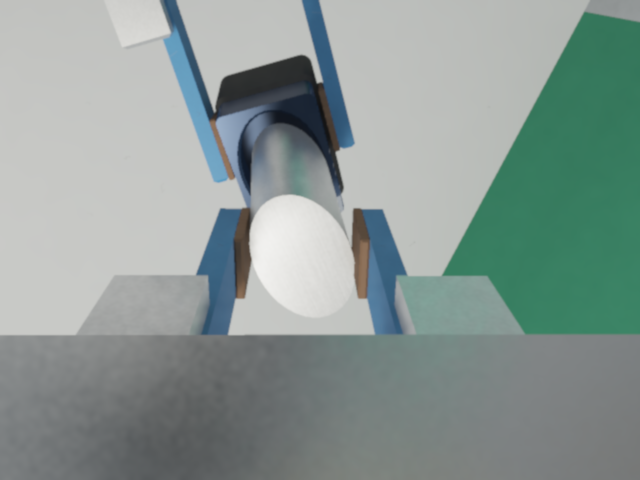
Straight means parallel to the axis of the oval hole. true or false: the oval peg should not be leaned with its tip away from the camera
true

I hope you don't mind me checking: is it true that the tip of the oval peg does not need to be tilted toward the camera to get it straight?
No

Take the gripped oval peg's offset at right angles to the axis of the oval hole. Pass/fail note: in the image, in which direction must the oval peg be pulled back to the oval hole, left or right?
Left

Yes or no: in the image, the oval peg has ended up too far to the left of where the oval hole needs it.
No

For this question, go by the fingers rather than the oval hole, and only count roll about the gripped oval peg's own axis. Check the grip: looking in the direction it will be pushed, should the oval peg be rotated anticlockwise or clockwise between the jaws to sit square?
It should be rotated clockwise between the jaws.

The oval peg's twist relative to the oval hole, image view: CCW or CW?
CCW
